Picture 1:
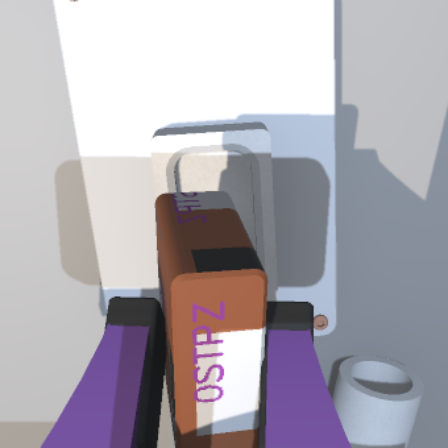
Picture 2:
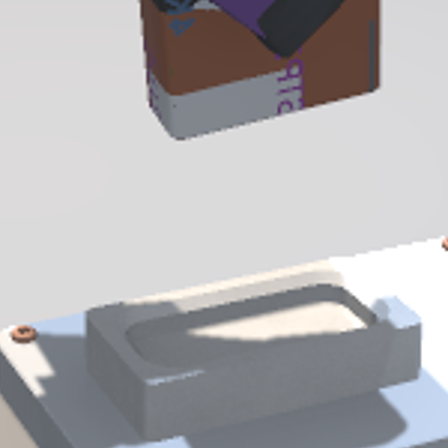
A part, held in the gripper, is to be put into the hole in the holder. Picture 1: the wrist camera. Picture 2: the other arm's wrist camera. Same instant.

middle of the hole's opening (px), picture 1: [218, 237]
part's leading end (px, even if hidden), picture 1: [194, 280]
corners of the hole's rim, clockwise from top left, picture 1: [171, 155], [251, 150], [260, 309], [189, 315]
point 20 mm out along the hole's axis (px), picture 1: [219, 263]
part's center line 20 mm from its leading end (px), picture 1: [207, 333]
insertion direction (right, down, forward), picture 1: [-0.08, -0.40, 0.91]
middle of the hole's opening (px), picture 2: [253, 316]
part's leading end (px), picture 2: [265, 97]
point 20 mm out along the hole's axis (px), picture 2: [254, 218]
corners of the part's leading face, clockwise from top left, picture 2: [150, 105], [349, 56], [380, 90], [176, 141]
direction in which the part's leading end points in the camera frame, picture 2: [0.07, 0.82, 0.57]
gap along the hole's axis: 41 mm
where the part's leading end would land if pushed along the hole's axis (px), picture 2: [262, 299]
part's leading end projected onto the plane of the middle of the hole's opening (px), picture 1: [198, 222]
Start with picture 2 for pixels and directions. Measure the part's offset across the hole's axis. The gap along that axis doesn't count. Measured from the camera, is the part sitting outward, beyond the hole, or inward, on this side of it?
Outward
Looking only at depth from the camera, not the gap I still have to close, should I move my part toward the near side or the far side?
Toward the near side.
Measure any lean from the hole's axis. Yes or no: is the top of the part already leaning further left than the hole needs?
yes
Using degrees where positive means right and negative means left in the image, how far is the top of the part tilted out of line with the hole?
-3.1°
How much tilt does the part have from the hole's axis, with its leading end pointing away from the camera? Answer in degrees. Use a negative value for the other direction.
10.4
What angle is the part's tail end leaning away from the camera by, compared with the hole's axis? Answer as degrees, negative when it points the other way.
-10.4
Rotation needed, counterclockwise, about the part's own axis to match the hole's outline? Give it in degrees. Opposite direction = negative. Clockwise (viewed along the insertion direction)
4.5
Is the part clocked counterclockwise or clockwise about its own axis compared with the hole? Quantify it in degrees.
4.5 deg clockwise
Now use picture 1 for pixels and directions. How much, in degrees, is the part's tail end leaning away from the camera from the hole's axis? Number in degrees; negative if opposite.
6.6
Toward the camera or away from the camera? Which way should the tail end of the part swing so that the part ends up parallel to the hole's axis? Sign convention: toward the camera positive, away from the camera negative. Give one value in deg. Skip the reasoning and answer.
6.6
